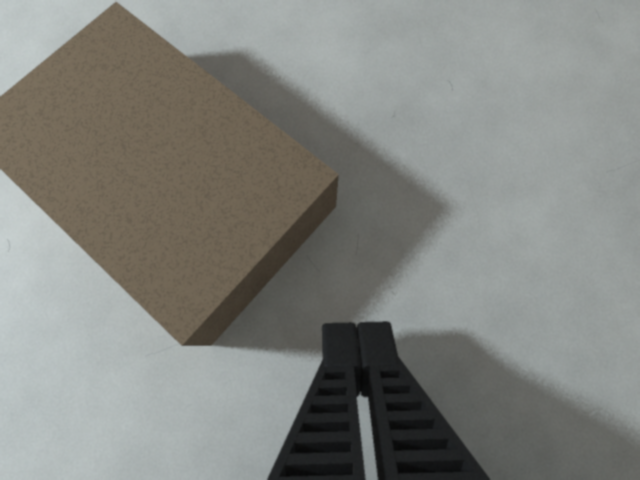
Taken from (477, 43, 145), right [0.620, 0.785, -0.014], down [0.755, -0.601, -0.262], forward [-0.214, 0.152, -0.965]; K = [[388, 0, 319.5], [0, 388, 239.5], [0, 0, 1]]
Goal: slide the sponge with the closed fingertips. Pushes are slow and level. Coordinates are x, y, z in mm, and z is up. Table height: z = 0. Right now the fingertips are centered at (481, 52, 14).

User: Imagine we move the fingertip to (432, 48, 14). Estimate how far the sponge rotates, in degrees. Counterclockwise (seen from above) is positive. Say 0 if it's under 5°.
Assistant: 0
